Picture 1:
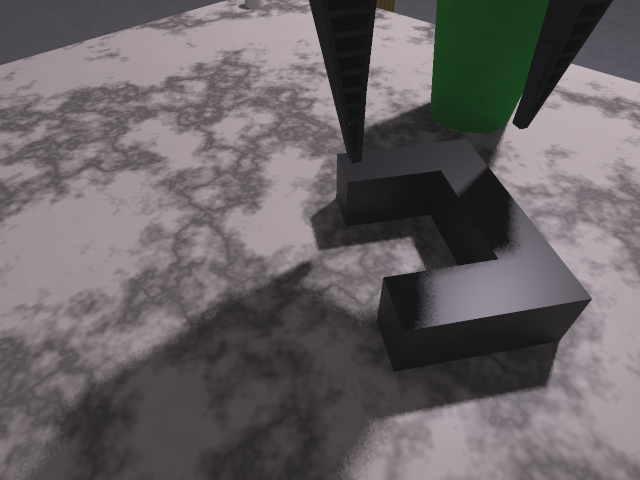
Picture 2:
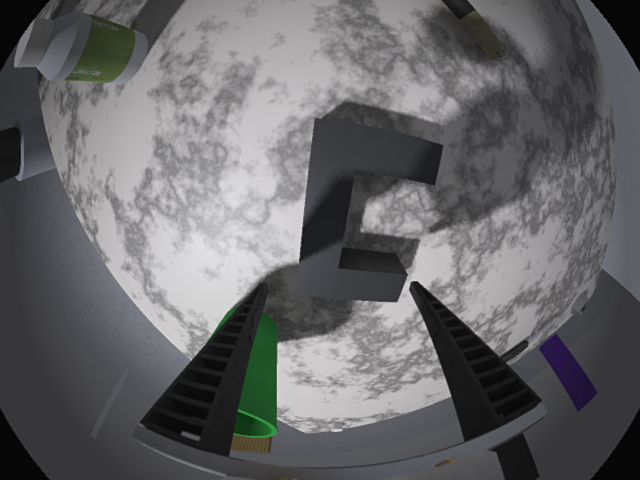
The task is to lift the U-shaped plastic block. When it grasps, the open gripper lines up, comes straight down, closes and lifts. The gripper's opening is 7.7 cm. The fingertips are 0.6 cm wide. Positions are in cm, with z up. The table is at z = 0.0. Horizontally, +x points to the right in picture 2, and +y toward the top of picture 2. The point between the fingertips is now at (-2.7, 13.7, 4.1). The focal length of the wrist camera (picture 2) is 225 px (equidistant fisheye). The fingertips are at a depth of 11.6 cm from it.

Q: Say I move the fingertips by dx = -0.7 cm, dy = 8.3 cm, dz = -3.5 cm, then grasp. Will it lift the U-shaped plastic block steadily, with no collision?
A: No.
